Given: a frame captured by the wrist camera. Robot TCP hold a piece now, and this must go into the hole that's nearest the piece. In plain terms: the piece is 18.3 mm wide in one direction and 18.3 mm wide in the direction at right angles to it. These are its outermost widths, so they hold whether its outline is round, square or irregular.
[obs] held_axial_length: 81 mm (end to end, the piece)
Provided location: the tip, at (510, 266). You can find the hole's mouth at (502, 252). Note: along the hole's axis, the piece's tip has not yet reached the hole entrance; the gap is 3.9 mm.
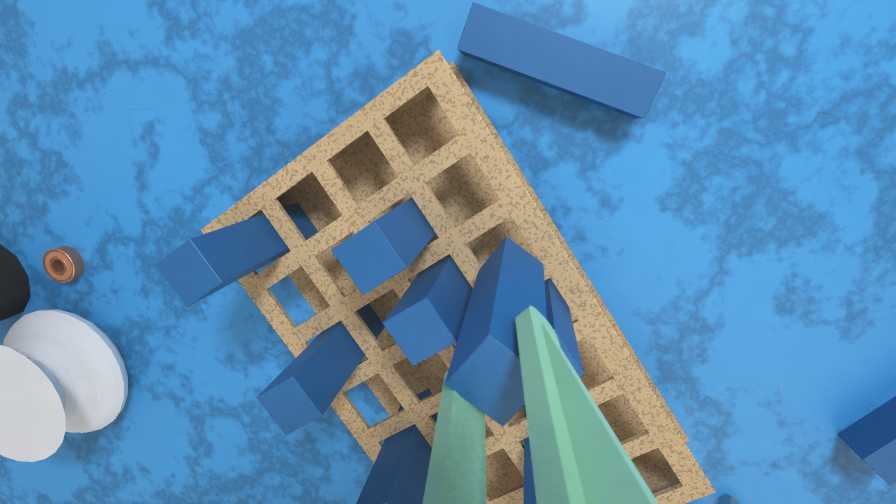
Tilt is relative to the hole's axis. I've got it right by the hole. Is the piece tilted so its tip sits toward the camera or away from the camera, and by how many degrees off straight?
Tip toward the camera, 4°
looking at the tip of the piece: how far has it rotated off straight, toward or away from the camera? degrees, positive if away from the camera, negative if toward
-4°
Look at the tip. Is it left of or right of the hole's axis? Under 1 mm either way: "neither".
Right
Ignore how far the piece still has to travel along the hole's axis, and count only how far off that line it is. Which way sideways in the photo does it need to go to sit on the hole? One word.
left
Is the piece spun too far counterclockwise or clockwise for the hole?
Counterclockwise
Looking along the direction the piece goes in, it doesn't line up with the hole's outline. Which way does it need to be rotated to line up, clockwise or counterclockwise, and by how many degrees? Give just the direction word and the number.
clockwise 20
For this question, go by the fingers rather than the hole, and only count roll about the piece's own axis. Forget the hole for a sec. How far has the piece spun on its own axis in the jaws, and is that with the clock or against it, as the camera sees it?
11 degrees against the clock
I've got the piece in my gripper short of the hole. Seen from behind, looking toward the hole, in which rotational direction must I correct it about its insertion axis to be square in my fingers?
Clockwise
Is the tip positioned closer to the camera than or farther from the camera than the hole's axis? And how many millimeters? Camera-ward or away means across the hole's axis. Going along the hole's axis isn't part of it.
4.1 mm farther
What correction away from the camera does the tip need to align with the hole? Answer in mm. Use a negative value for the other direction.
-4.1
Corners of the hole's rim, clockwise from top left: (465, 244), (511, 216), (540, 261), (494, 287)
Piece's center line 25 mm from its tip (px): (507, 291)
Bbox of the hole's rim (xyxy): [465, 216, 540, 287]
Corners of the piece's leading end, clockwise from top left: (506, 235), (543, 263), (514, 296), (478, 269)
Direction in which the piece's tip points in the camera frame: [0.17, -0.32, 0.93]
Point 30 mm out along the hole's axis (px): (498, 275)
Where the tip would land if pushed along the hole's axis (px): (510, 263)
